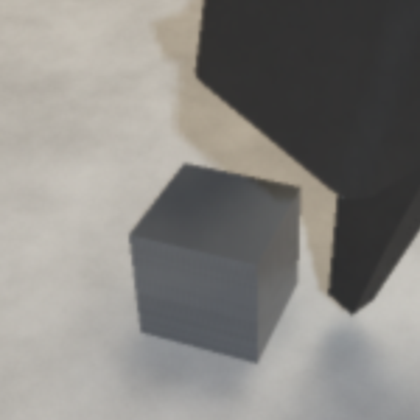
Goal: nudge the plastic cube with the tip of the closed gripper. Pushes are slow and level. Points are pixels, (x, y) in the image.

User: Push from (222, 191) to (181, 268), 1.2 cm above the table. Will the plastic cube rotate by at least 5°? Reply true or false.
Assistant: true
